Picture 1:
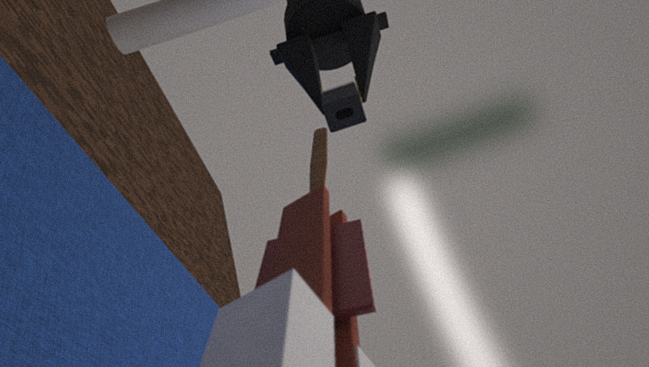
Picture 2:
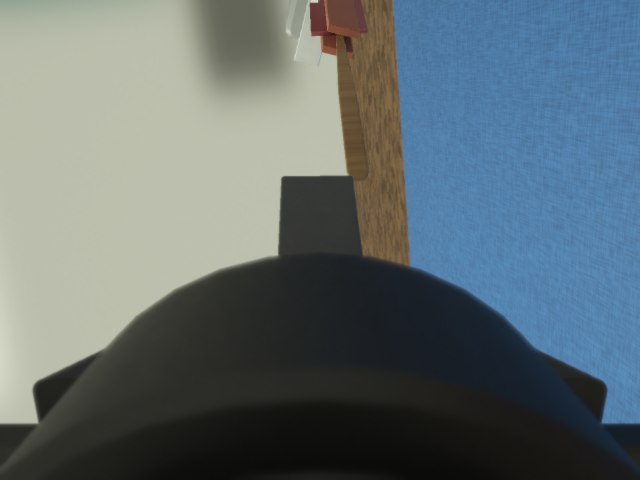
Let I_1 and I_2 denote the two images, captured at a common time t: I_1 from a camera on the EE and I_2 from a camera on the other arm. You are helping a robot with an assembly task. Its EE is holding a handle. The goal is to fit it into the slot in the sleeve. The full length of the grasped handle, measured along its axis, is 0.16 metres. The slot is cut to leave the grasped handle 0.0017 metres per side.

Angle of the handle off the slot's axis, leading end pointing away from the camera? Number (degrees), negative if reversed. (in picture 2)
1.8
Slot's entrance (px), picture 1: [344, 113]
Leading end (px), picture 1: [320, 129]
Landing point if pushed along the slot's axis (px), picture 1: [321, 124]
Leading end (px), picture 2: [358, 179]
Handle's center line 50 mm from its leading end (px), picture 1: [319, 157]
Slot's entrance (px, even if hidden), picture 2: [316, 196]
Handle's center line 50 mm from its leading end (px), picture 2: [348, 104]
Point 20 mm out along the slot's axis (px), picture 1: [345, 123]

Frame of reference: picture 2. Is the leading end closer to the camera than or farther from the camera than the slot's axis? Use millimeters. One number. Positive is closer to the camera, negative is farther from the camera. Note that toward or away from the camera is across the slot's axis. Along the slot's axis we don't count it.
-3.2
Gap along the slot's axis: 11.0 mm
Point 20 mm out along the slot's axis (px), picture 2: [315, 161]
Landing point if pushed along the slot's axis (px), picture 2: [361, 199]

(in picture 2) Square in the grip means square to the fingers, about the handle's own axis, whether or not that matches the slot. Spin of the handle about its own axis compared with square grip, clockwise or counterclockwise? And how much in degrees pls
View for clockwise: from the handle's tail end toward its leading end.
Clockwise, 17.9°
